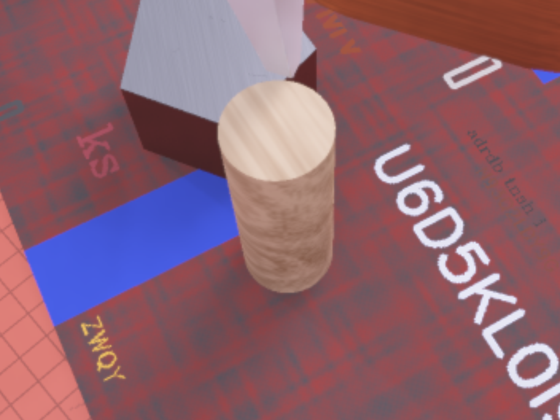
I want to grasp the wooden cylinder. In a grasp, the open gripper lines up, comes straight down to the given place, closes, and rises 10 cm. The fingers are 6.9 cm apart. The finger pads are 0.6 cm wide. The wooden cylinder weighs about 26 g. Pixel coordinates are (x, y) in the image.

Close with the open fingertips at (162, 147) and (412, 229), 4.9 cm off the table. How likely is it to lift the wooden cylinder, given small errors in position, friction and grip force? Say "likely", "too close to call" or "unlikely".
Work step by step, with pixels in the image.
Way in: clear.
The fingers overlap it by 2.4 cm from their tips.
Width at the pads: 2.7 cm
Once gripped, the pads press on it head-on.
Weight: about 26 g
Center of mass: (283, 198), 0.2 cm horizontally from the middle of where it's gripped
The pads can hold that.
Answer: likely
